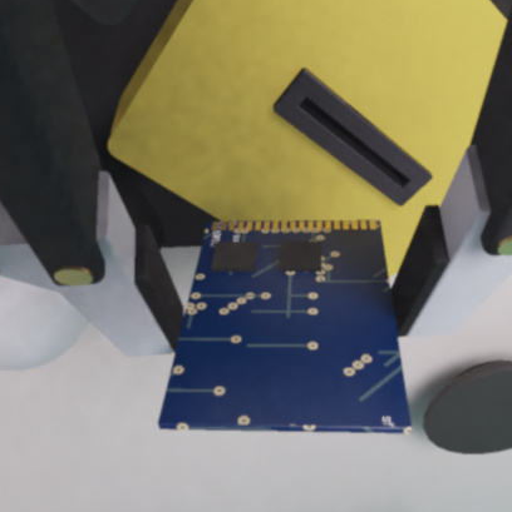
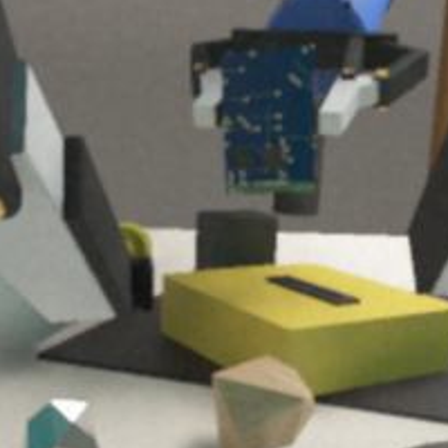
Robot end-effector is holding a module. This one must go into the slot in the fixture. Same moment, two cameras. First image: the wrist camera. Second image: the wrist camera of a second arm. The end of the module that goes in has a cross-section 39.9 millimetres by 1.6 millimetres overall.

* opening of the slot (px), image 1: (357, 146)
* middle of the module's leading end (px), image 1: (293, 223)
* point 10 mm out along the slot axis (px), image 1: (363, 164)
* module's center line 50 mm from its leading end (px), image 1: (284, 384)
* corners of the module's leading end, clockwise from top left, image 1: (208, 220), (379, 219), (379, 225), (209, 226)
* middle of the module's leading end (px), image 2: (270, 193)
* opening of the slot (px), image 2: (310, 286)
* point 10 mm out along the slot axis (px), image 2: (312, 264)
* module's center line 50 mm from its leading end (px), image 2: (267, 73)
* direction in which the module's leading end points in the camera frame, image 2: [0.03, 0.99, 0.16]
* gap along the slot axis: 38.6 mm
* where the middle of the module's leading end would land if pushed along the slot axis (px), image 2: (265, 280)
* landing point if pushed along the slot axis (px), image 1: (282, 140)
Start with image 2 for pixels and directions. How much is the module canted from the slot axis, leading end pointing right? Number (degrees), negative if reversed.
5
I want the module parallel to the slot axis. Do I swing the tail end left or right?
right
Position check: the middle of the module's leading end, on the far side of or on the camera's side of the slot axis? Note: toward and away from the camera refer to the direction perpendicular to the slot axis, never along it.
far side
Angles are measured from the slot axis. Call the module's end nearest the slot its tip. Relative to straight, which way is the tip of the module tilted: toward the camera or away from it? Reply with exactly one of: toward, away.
toward
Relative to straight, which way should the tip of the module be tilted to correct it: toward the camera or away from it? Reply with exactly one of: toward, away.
away
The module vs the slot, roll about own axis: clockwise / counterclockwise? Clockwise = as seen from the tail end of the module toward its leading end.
counterclockwise
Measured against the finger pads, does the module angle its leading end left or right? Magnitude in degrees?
right, 6 degrees
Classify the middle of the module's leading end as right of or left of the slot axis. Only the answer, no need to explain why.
left
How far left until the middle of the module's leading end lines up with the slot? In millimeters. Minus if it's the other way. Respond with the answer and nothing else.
-20.1
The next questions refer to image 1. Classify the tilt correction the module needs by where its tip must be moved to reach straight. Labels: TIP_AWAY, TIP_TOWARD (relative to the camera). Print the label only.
TIP_TOWARD
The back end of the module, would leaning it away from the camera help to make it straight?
Yes
